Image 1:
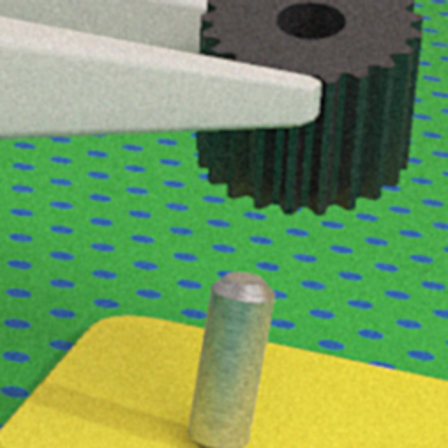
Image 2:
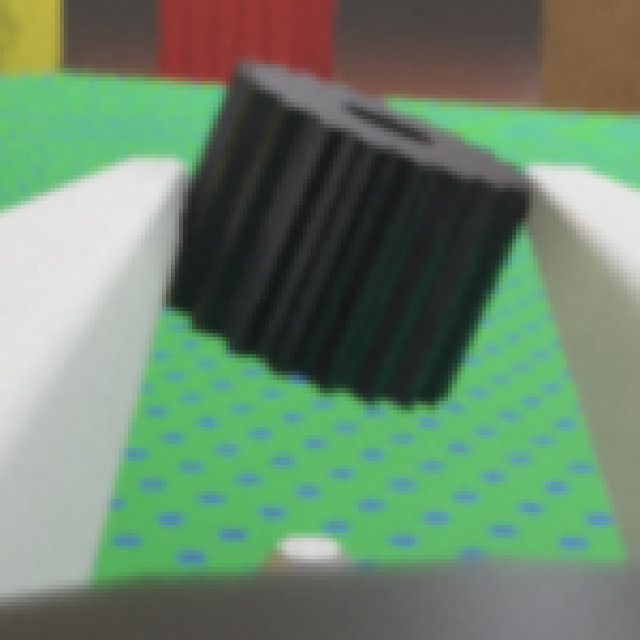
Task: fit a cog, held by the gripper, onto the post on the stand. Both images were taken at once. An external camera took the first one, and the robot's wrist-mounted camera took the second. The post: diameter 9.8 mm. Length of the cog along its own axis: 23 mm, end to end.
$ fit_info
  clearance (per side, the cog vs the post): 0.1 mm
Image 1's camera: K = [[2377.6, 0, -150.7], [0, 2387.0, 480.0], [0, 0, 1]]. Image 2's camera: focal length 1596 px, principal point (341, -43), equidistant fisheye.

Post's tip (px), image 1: (245, 278)
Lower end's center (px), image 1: (301, 152)
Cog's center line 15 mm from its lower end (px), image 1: (307, 67)
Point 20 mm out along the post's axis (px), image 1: (267, 153)
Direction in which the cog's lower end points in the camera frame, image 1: [0.07, 0.73, 0.68]
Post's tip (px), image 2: (309, 547)
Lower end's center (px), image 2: (300, 335)
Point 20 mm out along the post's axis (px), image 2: (313, 354)
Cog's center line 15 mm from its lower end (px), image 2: (357, 198)
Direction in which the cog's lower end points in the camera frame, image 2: [-0.37, 0.93, 0.05]
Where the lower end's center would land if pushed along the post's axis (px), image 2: (296, 529)
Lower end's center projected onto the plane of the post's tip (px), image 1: (278, 282)

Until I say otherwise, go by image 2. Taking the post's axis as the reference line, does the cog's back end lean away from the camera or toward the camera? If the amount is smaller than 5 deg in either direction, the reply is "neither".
neither

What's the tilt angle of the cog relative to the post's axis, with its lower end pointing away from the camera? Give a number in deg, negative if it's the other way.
2

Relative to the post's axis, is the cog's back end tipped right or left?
Right

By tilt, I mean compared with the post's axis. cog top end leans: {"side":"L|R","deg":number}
{"side":"R","deg":20}

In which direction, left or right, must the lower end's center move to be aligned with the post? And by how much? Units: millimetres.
1 mm right

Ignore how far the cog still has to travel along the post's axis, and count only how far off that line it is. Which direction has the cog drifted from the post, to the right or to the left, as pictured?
It has drifted to the left.

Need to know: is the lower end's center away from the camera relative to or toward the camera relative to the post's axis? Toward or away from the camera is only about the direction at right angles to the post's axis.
Away

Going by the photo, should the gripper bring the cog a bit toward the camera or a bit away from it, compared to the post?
A bit toward the camera, 5 mm.

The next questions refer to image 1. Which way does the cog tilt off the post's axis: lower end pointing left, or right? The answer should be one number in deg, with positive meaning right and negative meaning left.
5

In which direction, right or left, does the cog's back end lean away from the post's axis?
Left
